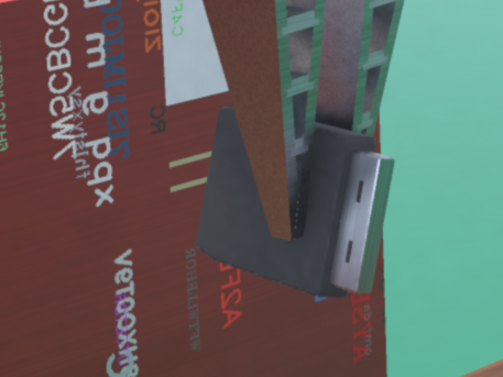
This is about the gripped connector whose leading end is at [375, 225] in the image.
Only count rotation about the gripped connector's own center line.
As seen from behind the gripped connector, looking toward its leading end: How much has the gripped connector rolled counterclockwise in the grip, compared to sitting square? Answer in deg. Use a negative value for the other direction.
15
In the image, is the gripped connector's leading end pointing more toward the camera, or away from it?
toward
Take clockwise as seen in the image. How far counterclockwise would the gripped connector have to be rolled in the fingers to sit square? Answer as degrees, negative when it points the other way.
15
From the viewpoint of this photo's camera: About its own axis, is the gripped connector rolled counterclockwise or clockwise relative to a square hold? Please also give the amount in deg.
15° clockwise
